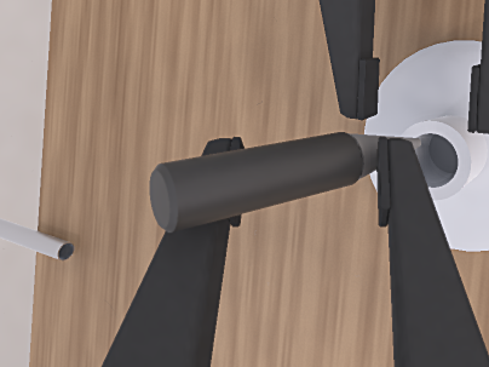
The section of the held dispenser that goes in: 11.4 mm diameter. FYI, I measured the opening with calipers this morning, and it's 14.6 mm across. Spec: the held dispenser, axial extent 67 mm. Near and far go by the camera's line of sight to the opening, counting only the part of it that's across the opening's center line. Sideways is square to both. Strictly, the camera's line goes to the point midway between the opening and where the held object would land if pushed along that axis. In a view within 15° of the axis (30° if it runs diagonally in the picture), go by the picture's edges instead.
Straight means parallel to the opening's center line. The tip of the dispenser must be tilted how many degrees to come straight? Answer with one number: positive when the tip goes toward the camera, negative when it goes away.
-26°

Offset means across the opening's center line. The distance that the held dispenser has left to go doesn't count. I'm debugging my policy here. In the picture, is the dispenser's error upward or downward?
Upward

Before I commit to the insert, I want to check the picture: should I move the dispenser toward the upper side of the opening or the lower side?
Move it toward the lower side in the picture.
